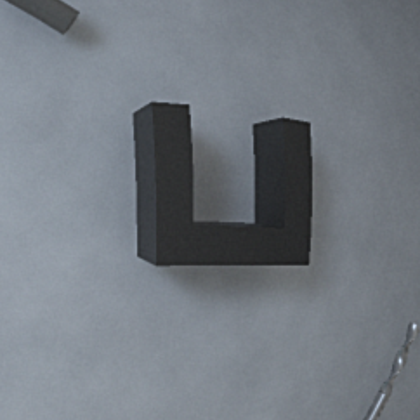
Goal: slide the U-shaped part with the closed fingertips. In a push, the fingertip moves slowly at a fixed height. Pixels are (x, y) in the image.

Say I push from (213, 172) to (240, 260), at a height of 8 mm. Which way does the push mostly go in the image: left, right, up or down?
down

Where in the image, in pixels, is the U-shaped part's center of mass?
(227, 201)

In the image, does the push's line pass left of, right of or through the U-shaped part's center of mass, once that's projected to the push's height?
Through it

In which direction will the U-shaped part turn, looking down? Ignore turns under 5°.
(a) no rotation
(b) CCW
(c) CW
a
